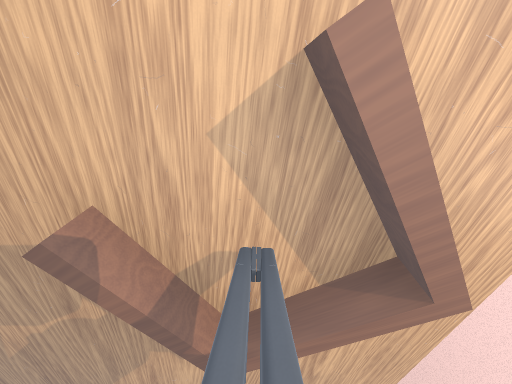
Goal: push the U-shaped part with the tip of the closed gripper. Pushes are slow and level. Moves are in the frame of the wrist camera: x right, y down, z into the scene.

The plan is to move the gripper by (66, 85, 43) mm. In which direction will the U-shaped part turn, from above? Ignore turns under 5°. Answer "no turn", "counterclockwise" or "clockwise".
no turn

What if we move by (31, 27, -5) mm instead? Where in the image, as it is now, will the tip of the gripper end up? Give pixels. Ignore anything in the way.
(314, 305)
